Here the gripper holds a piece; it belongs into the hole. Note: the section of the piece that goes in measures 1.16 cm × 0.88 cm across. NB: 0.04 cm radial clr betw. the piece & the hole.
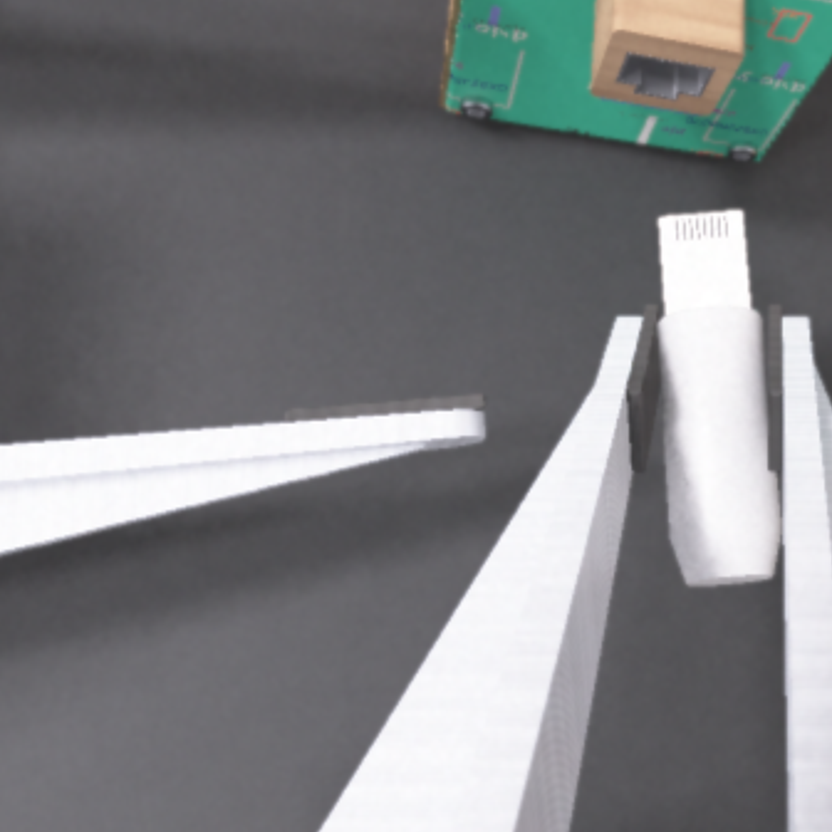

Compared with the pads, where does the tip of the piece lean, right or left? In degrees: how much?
Left, 5.4°
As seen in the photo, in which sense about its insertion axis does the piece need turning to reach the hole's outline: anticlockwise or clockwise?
clockwise
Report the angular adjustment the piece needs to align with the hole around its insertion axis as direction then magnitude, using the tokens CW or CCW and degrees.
CW 18.9
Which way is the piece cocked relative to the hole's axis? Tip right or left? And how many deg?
Left, 5.3°
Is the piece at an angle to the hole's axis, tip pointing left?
Yes
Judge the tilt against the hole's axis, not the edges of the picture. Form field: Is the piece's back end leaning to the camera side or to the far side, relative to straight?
The back end leans 1.6° to the far side.
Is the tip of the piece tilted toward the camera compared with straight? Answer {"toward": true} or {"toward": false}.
{"toward": true}
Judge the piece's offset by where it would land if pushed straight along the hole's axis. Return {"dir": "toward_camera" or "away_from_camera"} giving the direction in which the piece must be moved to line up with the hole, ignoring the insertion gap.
{"dir": "toward_camera"}
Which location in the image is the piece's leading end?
(701, 222)
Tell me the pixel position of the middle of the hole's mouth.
(665, 75)
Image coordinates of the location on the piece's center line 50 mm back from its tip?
(729, 570)
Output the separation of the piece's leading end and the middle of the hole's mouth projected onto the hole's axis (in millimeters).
23.5 mm
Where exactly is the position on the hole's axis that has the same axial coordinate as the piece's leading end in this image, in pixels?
(660, 216)
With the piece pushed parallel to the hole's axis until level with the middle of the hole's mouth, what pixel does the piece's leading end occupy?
(704, 82)
